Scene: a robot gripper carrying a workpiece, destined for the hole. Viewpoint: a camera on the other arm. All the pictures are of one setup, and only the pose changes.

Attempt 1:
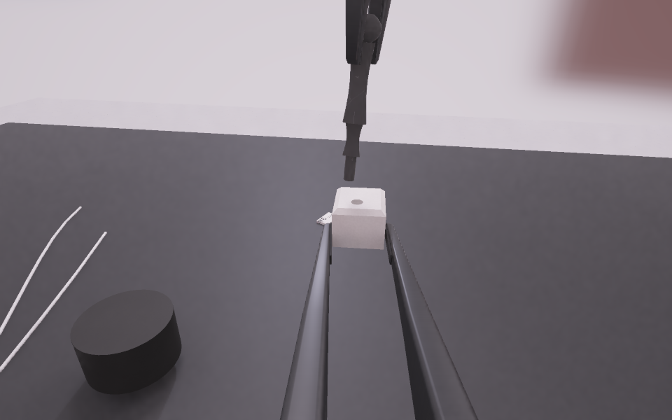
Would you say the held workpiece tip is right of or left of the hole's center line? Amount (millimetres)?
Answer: Left, 3.8 mm
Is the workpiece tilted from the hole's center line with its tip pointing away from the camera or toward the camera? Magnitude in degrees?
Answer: Toward, 4.3°
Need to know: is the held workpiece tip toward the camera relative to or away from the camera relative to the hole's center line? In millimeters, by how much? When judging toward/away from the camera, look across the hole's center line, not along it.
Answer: Away, 1.7 mm
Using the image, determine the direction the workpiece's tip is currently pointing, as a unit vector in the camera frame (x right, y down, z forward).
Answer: [-0.08, 0.92, 0.39]

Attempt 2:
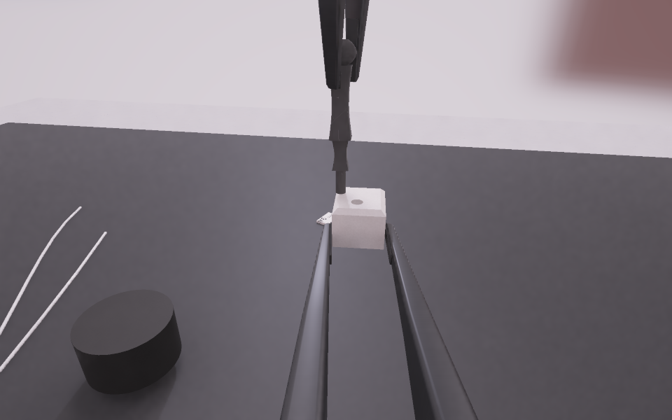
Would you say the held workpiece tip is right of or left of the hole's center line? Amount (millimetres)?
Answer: Left, 7.2 mm
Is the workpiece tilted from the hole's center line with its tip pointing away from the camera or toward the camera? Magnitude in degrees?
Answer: Toward, 4.8°
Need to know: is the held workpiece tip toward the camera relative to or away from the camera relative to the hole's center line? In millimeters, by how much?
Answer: Away, 8.6 mm
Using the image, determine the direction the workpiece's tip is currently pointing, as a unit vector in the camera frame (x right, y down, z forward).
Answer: [0.01, 0.92, 0.38]
